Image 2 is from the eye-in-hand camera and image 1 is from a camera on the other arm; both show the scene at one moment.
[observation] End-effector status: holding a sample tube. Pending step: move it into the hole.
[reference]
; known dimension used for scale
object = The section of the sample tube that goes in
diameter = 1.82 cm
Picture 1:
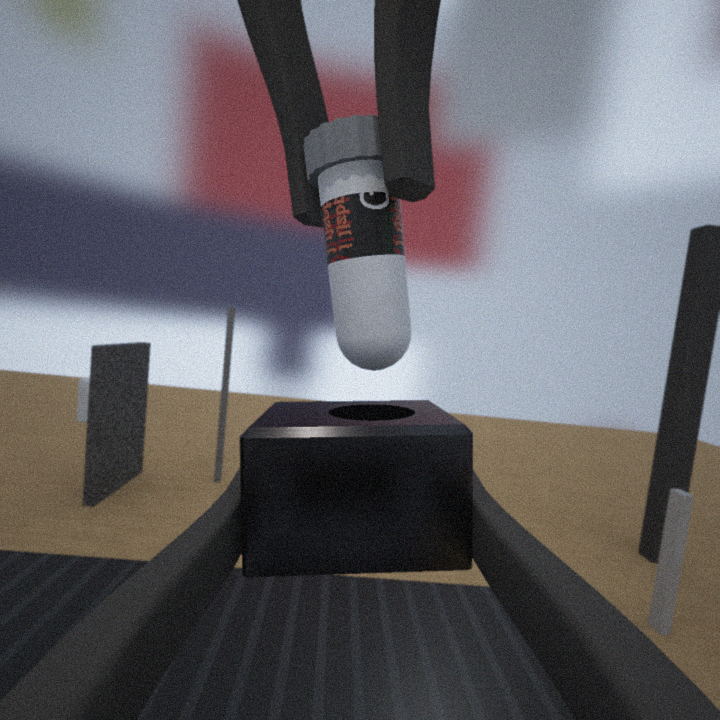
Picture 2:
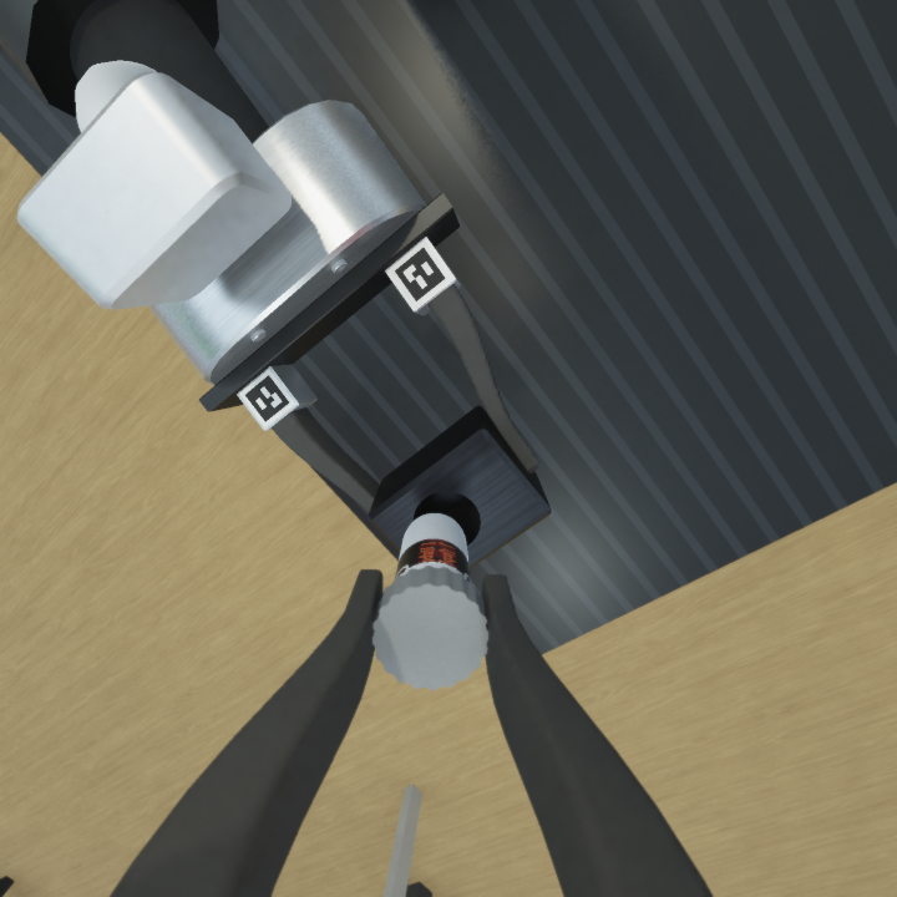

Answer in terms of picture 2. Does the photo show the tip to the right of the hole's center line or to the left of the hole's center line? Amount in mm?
3.5 mm left

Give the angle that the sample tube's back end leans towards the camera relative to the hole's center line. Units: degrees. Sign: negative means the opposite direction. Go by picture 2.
7.5

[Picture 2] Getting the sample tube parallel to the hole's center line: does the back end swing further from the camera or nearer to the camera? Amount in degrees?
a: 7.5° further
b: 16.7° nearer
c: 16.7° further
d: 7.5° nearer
a

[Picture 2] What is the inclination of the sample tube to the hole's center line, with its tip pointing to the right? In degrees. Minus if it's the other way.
-1.3

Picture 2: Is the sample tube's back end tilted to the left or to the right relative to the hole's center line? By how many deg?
1.3° right

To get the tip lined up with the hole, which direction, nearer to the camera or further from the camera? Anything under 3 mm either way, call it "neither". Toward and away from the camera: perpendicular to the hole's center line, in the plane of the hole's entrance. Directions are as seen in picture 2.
neither

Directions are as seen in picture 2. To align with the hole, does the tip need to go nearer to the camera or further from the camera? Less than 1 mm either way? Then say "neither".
further

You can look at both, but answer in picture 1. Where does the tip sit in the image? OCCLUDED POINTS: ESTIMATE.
(377, 369)

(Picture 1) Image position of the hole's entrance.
(371, 411)

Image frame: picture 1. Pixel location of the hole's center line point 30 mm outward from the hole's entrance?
(370, 293)

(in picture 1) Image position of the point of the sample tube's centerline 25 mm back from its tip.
(366, 265)

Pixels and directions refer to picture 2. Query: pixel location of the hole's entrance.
(446, 522)

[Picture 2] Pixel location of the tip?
(435, 533)

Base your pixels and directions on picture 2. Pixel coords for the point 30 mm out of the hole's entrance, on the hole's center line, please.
(444, 576)

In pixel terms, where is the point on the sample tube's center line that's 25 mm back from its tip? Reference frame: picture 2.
(433, 571)

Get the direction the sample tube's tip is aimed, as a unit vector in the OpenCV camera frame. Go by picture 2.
[0.00, -0.20, 0.98]

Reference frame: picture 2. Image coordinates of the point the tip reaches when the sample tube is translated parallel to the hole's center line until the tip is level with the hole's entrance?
(436, 516)

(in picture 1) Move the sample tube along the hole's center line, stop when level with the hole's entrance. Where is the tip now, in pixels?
(377, 414)

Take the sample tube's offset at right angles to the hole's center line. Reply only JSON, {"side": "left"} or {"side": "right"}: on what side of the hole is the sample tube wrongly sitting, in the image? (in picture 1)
{"side": "right"}

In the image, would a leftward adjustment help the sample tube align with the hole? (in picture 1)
Yes
